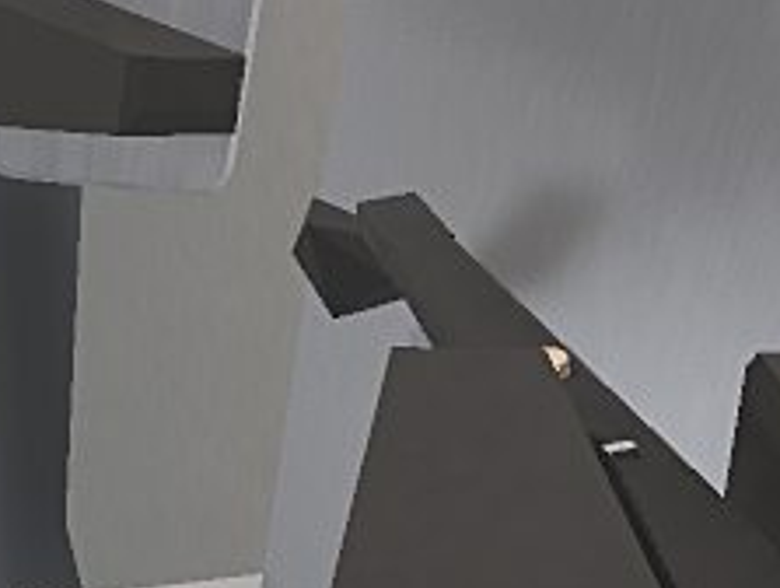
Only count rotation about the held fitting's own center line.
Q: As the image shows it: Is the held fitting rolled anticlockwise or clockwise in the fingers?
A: anticlockwise
